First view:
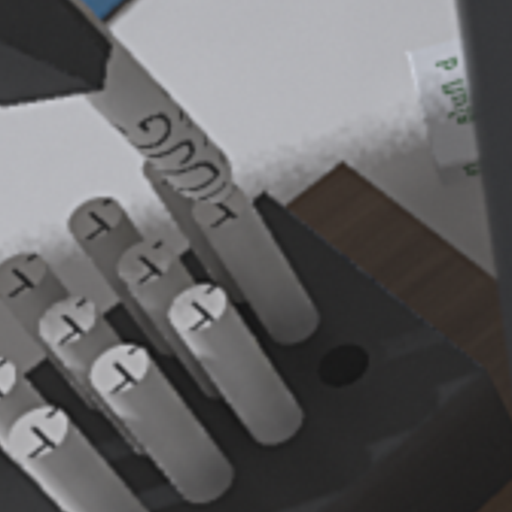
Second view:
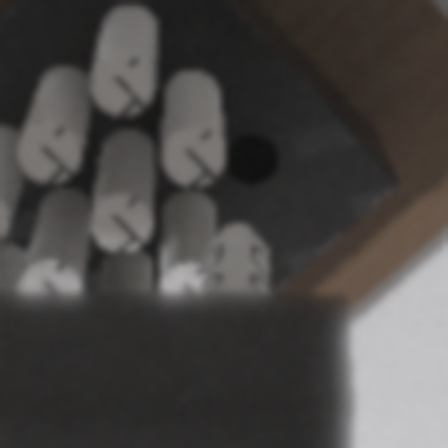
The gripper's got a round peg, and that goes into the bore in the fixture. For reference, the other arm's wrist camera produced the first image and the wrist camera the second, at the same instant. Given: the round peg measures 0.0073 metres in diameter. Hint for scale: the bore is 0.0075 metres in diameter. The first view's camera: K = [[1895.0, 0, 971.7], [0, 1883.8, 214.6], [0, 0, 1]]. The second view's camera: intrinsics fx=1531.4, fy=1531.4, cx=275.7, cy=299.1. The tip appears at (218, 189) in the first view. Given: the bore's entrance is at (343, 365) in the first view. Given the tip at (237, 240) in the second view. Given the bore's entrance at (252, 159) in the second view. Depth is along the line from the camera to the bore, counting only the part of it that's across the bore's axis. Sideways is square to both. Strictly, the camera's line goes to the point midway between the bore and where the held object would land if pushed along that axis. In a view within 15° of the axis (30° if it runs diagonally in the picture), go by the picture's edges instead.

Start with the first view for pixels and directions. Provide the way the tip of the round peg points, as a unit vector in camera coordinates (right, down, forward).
[0.10, 0.46, 0.88]
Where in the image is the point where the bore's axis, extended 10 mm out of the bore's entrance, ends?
(320, 327)
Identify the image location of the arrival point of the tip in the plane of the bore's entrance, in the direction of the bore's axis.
(322, 356)
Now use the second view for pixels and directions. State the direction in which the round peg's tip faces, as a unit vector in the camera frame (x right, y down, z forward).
[0.00, -0.52, 0.85]
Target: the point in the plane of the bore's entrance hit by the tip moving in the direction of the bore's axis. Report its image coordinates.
(228, 144)
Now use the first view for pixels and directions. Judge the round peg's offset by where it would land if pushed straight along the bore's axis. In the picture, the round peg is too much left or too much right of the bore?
Too much left
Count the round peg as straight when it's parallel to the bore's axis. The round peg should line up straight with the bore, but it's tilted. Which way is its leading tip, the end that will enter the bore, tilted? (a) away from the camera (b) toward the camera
a
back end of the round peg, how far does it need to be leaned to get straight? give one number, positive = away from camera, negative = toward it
+7°
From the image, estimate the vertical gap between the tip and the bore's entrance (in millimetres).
39.6 mm
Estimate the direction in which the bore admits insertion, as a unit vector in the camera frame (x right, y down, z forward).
[0.07, 0.61, 0.79]
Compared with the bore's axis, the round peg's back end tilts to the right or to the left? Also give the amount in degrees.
left, 8 deg
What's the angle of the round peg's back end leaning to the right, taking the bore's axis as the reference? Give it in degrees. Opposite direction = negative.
-8
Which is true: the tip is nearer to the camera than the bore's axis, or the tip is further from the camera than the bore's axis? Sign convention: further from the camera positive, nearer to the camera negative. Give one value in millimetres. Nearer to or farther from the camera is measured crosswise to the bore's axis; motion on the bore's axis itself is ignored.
3.5
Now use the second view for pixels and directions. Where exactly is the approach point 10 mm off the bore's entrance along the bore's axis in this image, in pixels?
(255, 181)
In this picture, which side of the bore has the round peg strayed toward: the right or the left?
It has strayed toward the left.
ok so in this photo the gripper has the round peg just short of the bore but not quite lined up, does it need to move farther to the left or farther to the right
farther to the right
